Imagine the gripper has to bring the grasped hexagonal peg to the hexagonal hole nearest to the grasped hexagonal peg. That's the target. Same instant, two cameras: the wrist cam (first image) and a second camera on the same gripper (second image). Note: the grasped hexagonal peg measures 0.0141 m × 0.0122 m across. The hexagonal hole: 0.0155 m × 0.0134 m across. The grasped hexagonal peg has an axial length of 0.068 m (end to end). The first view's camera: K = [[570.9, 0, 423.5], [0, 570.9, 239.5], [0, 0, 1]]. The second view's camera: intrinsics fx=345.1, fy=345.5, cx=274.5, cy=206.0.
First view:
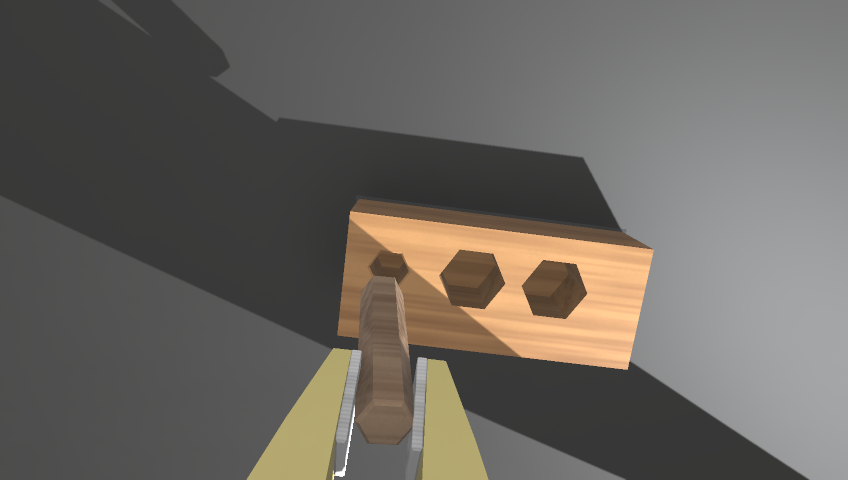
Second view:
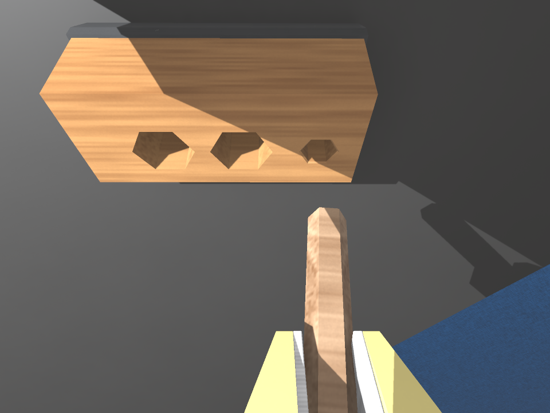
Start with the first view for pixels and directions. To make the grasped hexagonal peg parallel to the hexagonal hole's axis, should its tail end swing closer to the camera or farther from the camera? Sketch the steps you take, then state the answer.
If it were straight, the grasped hexagonal peg would be seen about 18° from end-on
It's seen about 26° from end-on
Its tail end leans 26 - 18 = 8° farther from the camera, so its tip points closer to the camera
Answer: Closer

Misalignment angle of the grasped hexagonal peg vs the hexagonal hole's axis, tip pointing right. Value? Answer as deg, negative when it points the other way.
-6

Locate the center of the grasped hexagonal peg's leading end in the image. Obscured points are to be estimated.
(382,291)

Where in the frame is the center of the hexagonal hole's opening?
(389,269)

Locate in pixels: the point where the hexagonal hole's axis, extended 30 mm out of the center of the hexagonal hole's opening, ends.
(384,292)

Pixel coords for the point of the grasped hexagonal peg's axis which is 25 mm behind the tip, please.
(383,328)

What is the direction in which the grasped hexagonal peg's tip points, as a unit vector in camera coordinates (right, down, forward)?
[-0.08, -0.35, 0.93]

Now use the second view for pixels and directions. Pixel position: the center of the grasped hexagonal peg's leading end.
(327,216)

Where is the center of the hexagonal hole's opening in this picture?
(319,152)

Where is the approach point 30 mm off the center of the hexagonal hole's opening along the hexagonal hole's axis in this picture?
(324,212)

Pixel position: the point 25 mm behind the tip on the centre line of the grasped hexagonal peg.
(327,275)

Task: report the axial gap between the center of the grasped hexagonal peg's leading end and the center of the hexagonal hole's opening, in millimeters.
31.6

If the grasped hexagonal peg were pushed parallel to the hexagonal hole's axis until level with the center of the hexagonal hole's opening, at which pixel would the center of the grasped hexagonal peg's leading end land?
(320,153)

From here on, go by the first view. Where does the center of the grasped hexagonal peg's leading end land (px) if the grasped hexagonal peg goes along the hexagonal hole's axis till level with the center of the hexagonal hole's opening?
(387,267)
